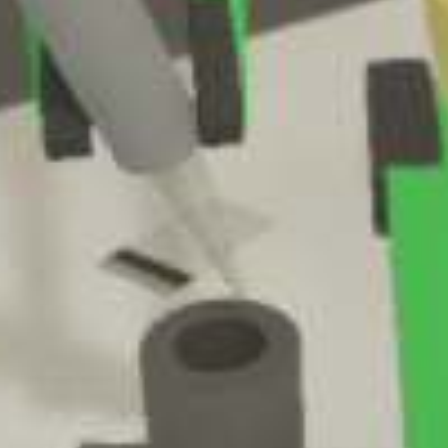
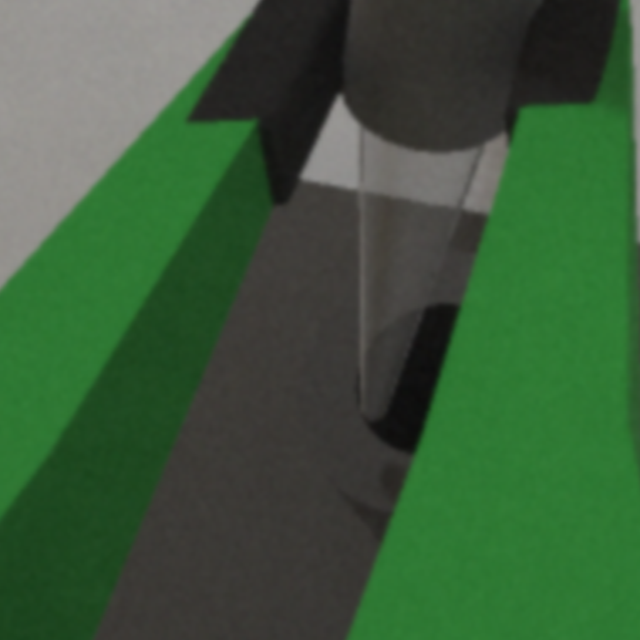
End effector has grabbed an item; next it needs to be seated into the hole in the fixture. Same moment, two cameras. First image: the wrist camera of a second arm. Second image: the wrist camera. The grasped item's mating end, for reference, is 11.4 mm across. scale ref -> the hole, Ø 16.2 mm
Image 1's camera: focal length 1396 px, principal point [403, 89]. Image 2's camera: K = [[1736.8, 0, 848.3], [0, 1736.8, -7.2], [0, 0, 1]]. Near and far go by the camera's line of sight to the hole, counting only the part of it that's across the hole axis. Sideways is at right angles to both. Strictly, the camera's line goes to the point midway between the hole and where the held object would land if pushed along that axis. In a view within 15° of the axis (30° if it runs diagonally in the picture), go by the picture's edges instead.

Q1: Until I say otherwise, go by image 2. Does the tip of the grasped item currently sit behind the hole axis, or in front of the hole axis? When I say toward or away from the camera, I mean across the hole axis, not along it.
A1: in front
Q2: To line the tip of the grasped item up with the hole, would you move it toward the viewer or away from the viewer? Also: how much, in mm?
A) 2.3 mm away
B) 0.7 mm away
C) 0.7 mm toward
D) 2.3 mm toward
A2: A
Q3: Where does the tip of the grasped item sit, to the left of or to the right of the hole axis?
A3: left
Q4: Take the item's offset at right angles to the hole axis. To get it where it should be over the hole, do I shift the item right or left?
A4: right
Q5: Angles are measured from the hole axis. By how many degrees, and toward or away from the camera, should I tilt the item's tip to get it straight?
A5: 7 degrees, away from the camera.
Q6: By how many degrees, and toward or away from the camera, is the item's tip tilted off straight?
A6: 7 degrees, toward the camera.
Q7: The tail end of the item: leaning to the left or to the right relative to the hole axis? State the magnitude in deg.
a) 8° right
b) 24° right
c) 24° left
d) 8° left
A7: b
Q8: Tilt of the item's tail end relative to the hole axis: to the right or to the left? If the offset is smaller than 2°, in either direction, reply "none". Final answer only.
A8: right
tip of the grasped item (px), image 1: [241, 291]
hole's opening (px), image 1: [220, 344]
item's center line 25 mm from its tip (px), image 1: [194, 205]
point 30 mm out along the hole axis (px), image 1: [210, 193]
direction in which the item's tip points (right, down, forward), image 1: [0.22, 0.66, 0.72]
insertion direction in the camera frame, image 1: [0.00, 0.90, 0.43]
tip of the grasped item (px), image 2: [373, 410]
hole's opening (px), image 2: [436, 377]
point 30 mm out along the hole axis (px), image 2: [368, 254]
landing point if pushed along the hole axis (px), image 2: [388, 433]
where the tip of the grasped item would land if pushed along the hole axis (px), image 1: [243, 322]
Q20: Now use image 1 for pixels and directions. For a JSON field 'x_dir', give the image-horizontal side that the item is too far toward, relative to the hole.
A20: right
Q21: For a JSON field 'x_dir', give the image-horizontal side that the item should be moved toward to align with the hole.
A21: left
